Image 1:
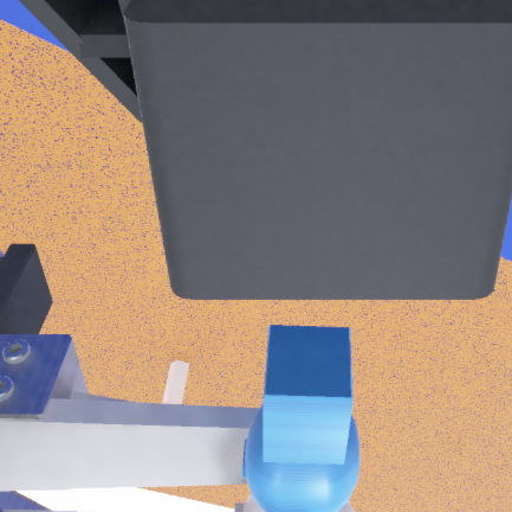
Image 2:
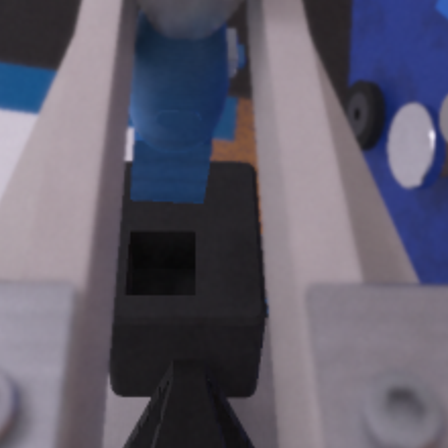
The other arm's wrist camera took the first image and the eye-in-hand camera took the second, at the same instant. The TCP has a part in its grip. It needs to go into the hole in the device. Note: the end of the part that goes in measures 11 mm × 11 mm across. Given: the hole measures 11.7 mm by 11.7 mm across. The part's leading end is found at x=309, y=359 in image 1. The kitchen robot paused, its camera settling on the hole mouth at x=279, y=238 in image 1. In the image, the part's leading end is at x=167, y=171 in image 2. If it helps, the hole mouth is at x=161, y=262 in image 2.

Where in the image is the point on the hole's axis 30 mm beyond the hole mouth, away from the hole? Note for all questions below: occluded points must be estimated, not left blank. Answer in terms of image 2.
x=156, y=153

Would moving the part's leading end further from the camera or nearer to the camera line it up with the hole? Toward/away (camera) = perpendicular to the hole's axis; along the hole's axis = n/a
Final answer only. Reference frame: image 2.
nearer

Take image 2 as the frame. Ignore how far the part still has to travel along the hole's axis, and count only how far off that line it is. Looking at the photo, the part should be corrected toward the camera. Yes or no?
Yes

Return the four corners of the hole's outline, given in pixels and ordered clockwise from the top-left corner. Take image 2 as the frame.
x=129, y=231, x=195, y=231, x=195, y=295, x=125, y=294

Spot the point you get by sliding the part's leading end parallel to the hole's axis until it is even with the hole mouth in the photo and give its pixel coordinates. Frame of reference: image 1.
x=307, y=229

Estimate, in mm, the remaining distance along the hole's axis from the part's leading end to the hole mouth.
22 mm

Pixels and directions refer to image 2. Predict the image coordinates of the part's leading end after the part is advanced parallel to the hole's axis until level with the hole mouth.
x=169, y=246

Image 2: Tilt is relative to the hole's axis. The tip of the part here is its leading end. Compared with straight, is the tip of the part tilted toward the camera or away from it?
The tip is tilted 3° away from the camera.

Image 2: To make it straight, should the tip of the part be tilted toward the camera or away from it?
The tip should be tilted 3° toward the camera.

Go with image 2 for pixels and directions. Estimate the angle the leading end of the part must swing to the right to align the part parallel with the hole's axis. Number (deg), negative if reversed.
4

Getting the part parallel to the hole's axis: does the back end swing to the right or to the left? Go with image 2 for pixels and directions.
left

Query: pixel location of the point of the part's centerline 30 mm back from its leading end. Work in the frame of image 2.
x=181, y=42

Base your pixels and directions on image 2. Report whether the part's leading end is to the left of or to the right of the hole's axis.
right

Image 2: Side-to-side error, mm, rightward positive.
2 mm

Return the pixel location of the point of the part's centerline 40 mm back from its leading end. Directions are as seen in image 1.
x=299, y=504
